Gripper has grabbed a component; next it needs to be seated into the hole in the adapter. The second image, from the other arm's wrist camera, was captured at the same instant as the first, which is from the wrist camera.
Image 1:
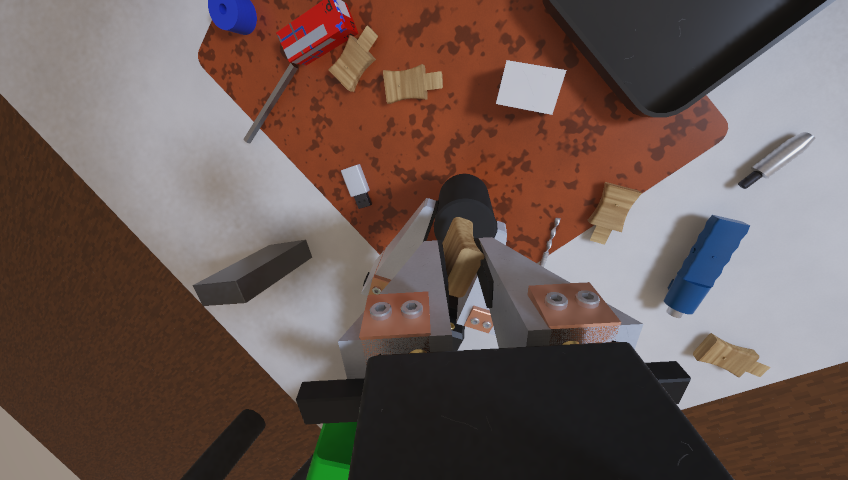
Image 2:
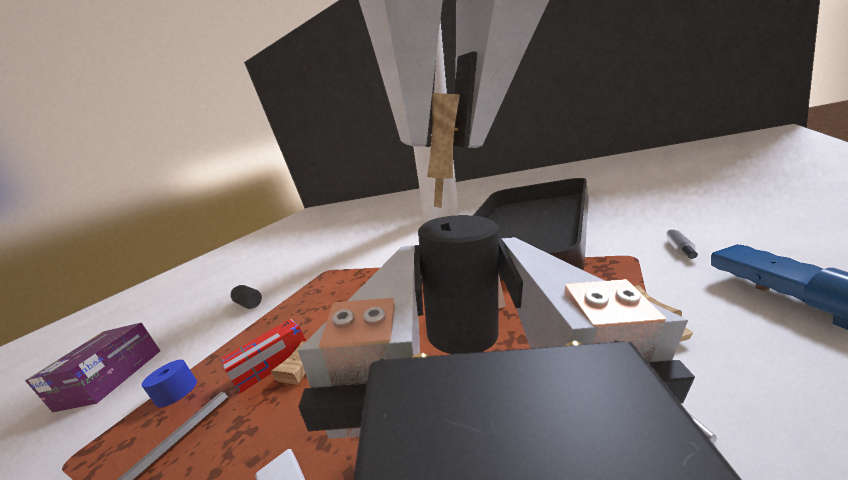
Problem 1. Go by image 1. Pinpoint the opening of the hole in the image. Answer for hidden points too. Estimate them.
[454, 228]

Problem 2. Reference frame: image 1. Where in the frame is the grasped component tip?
[452, 227]

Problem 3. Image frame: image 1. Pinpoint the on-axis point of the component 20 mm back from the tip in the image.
[456, 246]

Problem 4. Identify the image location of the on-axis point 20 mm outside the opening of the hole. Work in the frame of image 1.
[454, 244]

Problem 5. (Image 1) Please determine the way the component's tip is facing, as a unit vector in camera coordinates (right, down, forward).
[-0.02, -0.47, 0.88]

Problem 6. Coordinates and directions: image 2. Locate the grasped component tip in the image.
[437, 204]

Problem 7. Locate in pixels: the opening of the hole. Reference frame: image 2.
[445, 227]

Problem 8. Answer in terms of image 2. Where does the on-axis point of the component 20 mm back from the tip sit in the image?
[440, 156]

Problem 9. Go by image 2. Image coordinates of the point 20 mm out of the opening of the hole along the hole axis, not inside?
[442, 179]

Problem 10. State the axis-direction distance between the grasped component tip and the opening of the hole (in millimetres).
8.9

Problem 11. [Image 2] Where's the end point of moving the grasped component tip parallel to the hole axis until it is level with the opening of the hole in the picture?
[438, 225]

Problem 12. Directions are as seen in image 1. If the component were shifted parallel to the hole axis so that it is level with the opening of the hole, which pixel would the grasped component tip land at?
[452, 220]

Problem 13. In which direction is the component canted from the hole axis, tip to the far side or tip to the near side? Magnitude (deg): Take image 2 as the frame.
0.1° to the far side

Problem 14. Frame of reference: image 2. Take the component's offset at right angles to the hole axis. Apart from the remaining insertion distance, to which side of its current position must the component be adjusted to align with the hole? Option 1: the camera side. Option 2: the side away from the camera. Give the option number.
1

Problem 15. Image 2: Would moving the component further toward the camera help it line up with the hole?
Yes

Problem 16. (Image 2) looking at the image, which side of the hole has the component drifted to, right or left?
left

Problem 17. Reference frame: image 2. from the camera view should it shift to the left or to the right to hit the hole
to the right

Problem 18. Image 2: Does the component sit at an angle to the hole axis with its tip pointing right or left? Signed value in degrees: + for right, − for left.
-7.3

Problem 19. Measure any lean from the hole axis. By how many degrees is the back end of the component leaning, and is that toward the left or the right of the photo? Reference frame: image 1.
6.8°, toward the right.

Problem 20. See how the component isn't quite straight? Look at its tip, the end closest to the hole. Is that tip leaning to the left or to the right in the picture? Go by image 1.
Left
